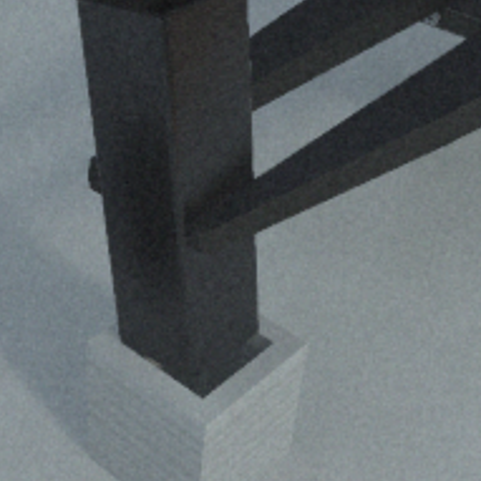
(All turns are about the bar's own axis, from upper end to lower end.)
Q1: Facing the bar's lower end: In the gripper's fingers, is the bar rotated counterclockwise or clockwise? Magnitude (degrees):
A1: 1° counterclockwise
